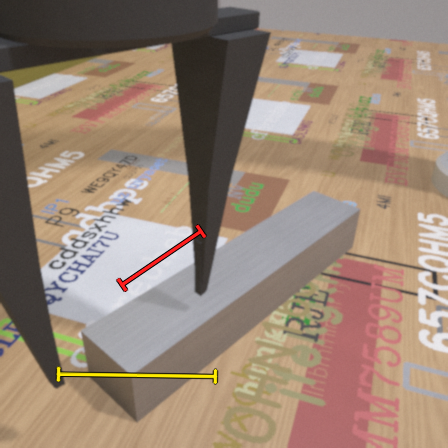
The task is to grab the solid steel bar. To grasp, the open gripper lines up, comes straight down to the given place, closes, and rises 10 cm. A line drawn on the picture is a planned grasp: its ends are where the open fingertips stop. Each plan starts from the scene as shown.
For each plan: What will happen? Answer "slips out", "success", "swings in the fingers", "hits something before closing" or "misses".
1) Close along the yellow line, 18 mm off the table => slips out
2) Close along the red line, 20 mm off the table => misses
